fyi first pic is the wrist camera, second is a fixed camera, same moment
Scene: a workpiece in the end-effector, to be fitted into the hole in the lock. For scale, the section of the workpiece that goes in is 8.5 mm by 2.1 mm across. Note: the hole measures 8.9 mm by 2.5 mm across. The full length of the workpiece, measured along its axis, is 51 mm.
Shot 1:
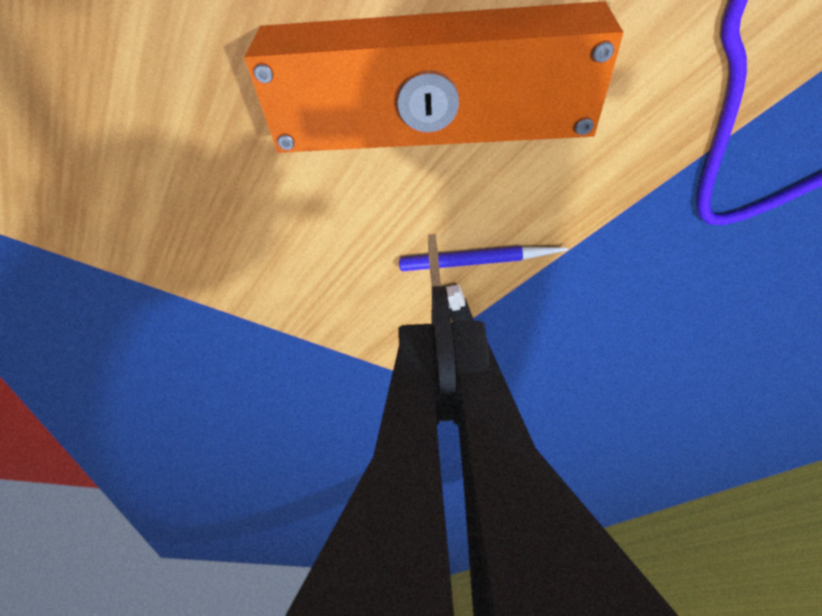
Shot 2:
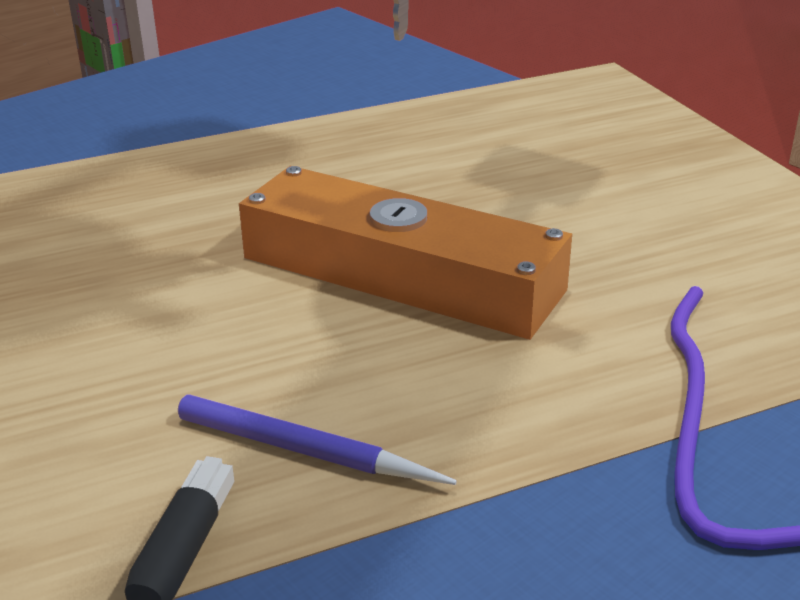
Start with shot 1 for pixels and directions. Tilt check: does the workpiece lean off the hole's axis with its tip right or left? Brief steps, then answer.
Tip at (431, 237)
50 mm back along its center line: (446, 405)
If it were straight, that would be at (432, 402)
The difference has a component of 13.8 px right
At about 4.66 px/mm, that's 13.8 / 4.66 = 3.0 mm
Its back end leans asin(3.0 / 50) = 3° that way, so its tip points left
Answer: Left

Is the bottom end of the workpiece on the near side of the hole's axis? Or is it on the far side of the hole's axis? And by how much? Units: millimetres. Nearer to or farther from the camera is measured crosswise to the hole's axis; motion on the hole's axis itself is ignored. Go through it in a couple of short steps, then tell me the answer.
Shot 1: tip at (431, 237), hole at (428, 104)
Shot 2: tip at (399, 39), hole at (398, 211)
Let g be the gap along the axis, d the offset away from shot 1's camera, and s the offset to the right in shot 1
s ≈ 0.7 mm
In shot 1 it looks 33.8 mm out along the axis: 0.49 g + 0.87 d = 33.8
In shot 2 it looks 62.2 mm out along the axis: 0.88 g - 0.42 d - 0.24 s = 62.2
Solving: g = 70.5 mm, d = -0.8 mm
Answer: 0.8 mm to the near side

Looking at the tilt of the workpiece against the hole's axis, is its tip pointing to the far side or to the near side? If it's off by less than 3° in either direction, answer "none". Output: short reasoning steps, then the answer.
Tip at (431, 237)
50 mm back along its center line: (446, 405)
If it were straight, that would be at (432, 402)
The difference has a component of 3.1 px to the far side
At about 2.0 px/mm, that's 3.1 / 2.0 = 1.6 mm
Its back end leans asin(1.6 / 50) = 2° that way, so its tip points to the near side
Answer: none

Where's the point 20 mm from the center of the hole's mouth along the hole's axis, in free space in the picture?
(428, 135)

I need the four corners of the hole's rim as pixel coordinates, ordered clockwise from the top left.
(424, 93), (431, 92), (432, 115), (425, 115)

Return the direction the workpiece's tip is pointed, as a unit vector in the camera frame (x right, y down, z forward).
[-0.04, -0.82, 0.57]

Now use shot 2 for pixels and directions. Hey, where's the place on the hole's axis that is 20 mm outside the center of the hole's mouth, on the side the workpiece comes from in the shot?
(398, 166)

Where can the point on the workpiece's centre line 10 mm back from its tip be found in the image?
(399, 12)

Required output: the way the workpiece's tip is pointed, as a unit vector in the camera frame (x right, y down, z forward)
[-0.03, 0.80, 0.60]

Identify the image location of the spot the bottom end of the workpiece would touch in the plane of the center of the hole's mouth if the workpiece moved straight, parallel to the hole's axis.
(401, 211)

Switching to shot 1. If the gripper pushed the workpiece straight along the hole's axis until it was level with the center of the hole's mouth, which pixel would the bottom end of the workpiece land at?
(430, 102)
